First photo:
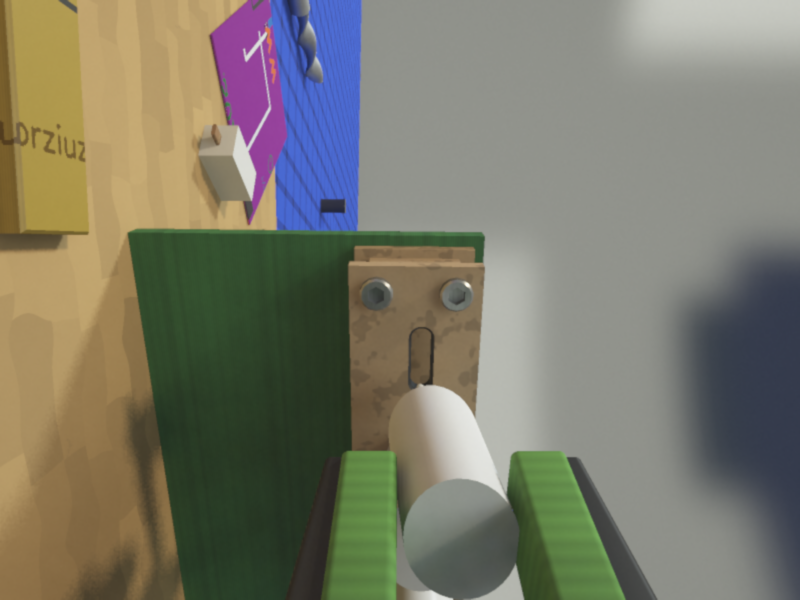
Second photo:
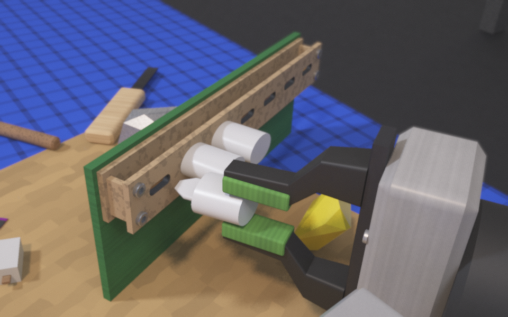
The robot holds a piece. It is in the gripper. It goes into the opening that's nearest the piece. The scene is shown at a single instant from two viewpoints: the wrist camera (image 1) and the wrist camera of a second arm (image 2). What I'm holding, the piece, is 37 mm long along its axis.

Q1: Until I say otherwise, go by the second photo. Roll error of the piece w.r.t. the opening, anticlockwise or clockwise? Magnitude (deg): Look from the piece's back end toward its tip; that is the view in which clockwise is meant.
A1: anticlockwise, 15 degrees
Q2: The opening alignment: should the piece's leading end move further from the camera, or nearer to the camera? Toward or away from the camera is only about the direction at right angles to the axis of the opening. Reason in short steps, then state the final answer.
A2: The second photo: tip at (177, 184), opening at (160, 184)
The first photo: tip at (422, 395), opening at (421, 360)
Let g be the gap along the axis, d the offset away from the second photo's camera, and s the offset downward in the second photo
s ≈ -3.0 mm
In the second photo it looks 7.4 mm out along the axis: 0.85 g + 0.52 d = 7.4
In the first photo it looks -0.4 mm across the axis (right is positive): -0.76 d - 0.65 s = -0.4
Solving: g = 6.8 mm, d = 3.1 mm
=> nearer
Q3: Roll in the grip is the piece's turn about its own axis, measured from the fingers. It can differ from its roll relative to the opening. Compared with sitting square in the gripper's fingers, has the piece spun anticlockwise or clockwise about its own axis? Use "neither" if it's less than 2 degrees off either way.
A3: anticlockwise
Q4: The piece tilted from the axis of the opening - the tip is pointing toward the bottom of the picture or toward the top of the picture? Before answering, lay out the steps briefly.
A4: Tip at (177, 184)
30 mm back along its center line: (234, 200)
If it were straight, that would be at (233, 207)
The difference has a component of 6.9 px toward the top of the picture
At about 2.31 px/mm, that's 6.9 / 2.31 = 3.0 mm
Its back end leans asin(3.0 / 30) = 6° that way, so its tip points toward the bottom of the picture
=> down
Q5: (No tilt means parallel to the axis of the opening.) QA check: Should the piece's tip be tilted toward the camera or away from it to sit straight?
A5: The tip should be tilted 3° toward the camera.
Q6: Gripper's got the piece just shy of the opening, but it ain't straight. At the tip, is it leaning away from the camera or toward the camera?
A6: Away
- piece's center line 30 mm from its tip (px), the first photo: (451, 502)
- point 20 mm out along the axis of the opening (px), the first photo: (425, 410)
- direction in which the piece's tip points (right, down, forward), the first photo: [-0.10, -0.35, 0.93]
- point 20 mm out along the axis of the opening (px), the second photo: (196, 199)
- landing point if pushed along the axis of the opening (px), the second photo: (165, 180)
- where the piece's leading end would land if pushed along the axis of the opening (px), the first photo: (420, 379)
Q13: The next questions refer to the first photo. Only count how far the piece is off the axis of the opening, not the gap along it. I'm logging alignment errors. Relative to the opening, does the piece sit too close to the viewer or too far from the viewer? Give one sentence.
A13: It sits too far from the viewer.
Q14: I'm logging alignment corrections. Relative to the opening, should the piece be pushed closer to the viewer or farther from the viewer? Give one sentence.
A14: It should be pushed closer to the viewer.
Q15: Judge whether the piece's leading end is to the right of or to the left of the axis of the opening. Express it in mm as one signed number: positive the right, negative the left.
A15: -0.4
